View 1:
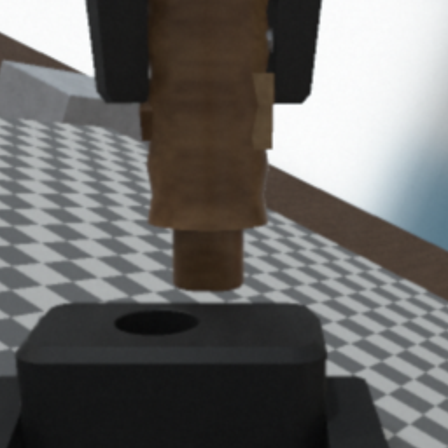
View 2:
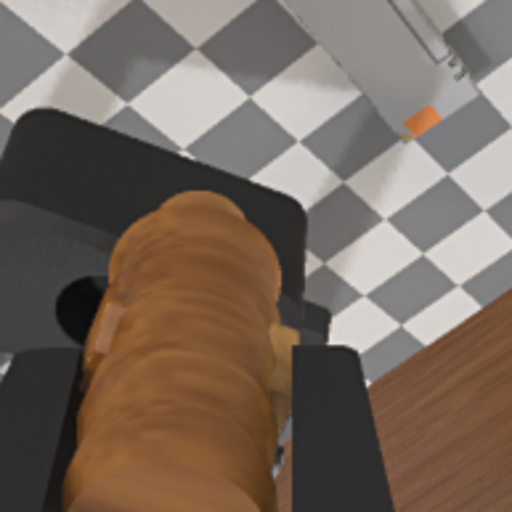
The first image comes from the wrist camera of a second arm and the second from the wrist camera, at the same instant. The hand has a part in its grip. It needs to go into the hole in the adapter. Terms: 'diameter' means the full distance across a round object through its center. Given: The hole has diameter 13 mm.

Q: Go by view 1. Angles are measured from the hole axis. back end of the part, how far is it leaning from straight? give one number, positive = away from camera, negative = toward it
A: +4°

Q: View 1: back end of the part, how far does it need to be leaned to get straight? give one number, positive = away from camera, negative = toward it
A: -4°

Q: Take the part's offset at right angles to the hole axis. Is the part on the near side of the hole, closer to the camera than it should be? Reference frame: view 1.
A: No

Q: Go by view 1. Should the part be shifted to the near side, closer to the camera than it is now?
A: Yes

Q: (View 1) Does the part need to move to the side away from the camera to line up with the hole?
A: No

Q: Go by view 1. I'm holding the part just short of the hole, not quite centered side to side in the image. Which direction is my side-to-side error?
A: Rightward.

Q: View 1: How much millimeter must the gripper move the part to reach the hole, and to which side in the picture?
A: 8.5 mm to the left
